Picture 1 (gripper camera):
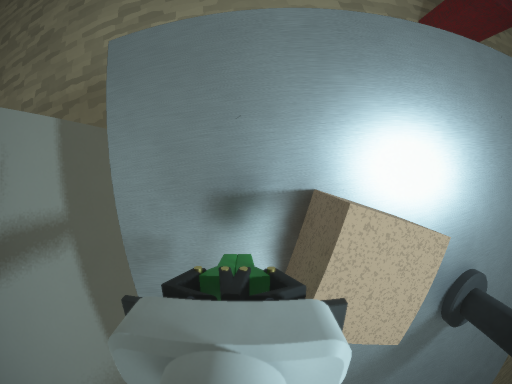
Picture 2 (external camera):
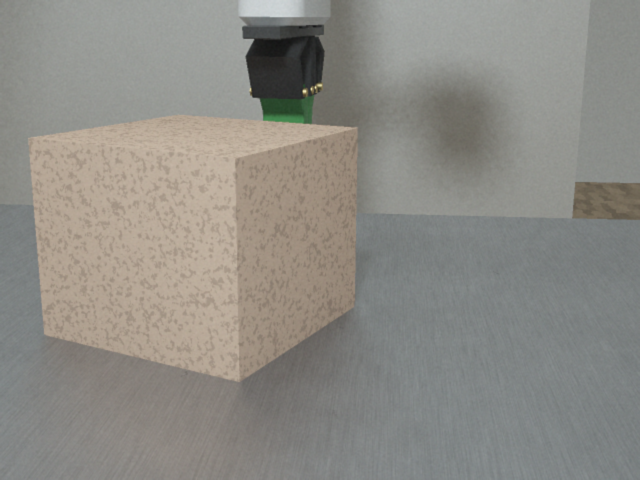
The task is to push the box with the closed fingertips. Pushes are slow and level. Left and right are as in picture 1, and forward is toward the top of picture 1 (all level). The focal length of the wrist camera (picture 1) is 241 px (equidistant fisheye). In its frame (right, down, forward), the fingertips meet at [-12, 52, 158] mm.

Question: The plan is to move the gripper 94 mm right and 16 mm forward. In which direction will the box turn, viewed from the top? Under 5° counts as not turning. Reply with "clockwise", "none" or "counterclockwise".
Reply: clockwise

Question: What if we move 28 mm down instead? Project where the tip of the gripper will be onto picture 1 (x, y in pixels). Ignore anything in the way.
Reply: [239, 254]
